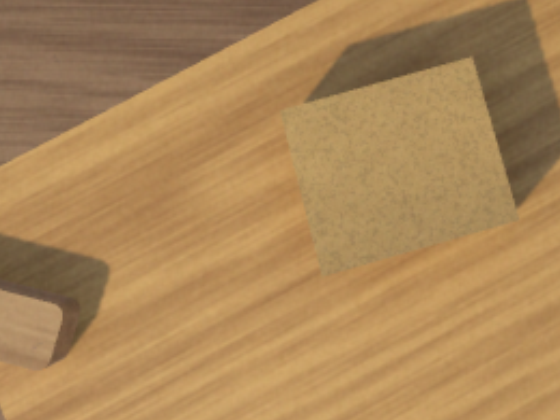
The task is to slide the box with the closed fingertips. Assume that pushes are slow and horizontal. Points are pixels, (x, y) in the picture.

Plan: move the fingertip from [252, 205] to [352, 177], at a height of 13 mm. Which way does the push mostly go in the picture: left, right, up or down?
right

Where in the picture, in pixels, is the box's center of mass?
[399, 165]

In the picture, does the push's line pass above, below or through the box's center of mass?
Through it

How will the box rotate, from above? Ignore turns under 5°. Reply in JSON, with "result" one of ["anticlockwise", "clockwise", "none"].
{"result": "none"}
